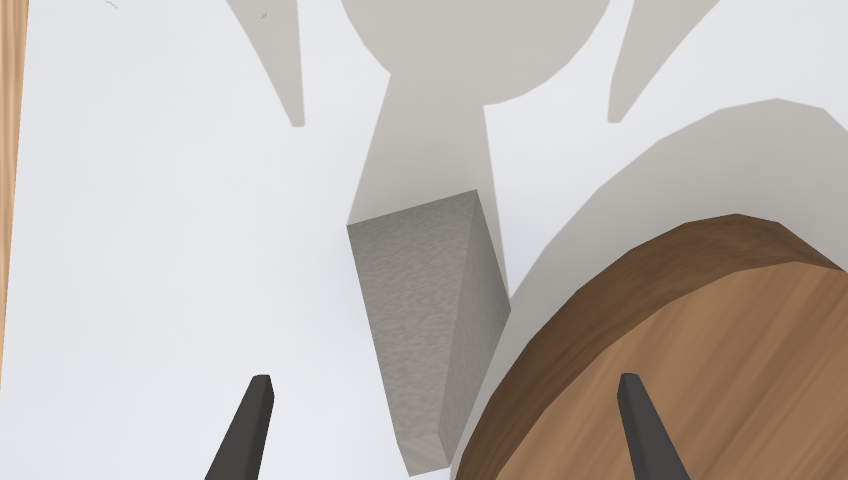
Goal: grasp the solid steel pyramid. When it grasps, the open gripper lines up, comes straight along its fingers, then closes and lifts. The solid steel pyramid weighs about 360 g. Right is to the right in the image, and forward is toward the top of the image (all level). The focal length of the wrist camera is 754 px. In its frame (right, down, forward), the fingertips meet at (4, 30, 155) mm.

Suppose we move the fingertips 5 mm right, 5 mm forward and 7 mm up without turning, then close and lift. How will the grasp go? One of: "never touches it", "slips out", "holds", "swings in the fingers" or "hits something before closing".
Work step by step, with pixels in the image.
Open fingertips: (288, 381) and (653, 380)
Their height above the table: 63 mm
Way in: clear.
The fingers overlap it by 22 mm from their tips.
Width at the pads: 17 mm
Once gripped, the pads press on it about 10° from head-on.
Weight: about 360 g
Center of mass: (428, 308)
The pads can hold that.
Answer: holds
